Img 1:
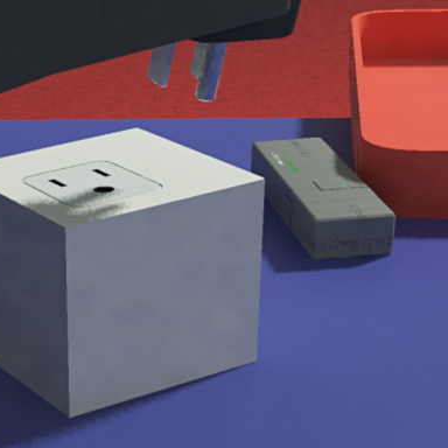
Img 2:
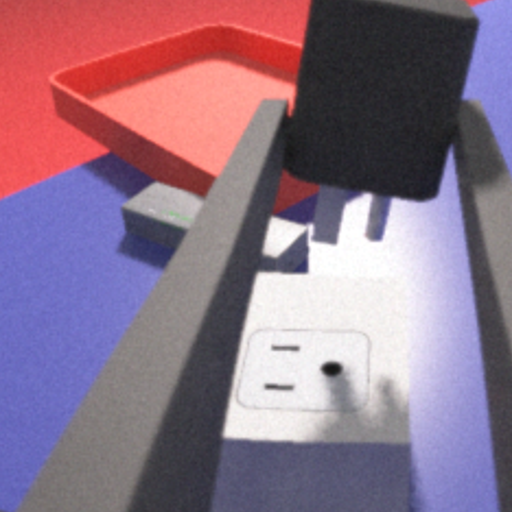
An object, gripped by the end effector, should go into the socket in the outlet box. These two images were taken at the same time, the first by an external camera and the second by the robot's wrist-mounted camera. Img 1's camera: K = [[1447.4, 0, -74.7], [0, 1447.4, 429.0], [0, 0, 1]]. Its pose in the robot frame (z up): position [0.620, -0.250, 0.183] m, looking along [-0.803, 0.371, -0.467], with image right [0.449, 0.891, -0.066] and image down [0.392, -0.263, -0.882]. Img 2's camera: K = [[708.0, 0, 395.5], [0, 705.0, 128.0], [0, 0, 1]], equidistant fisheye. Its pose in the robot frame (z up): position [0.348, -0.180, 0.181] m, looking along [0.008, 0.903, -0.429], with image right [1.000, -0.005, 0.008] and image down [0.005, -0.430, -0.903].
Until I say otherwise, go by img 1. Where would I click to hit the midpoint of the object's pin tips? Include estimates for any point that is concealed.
[190, 88]

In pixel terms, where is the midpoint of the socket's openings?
[90, 183]

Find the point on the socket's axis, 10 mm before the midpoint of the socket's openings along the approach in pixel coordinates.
[90, 143]

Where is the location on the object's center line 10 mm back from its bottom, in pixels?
[199, 48]

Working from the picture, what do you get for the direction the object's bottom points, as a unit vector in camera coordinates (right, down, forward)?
[-0.12, 0.81, 0.57]

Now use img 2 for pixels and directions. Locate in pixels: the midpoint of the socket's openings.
[305, 367]

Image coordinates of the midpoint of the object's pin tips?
[348, 235]

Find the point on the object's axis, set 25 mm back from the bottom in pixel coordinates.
[367, 135]

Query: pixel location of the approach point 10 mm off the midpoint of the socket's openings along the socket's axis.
[302, 335]

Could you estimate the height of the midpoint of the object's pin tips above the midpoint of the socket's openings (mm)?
21.2

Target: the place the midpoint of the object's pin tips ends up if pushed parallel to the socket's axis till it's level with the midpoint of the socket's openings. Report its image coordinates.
[350, 305]

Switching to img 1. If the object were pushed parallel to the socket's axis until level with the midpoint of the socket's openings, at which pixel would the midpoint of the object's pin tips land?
[188, 174]

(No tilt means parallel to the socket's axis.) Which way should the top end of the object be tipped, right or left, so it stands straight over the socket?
It should be tipped left.

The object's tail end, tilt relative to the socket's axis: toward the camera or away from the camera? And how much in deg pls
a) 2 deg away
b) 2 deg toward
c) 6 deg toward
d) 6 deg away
c

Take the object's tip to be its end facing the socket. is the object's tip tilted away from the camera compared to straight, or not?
yes

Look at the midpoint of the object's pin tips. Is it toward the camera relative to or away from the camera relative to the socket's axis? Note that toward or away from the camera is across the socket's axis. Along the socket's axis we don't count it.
away

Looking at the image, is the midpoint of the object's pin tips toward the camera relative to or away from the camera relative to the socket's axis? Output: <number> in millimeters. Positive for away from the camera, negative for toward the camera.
+5.2

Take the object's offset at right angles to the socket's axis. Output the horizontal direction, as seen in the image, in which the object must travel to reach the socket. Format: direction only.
left

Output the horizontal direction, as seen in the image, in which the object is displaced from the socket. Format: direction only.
right

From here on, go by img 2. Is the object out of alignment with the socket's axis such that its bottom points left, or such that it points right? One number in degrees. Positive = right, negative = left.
-12

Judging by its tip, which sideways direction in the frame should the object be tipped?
Right

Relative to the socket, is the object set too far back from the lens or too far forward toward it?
Too far back from the lens, 21.4 mm.

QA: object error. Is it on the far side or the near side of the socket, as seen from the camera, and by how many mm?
Far side, 21.4 mm
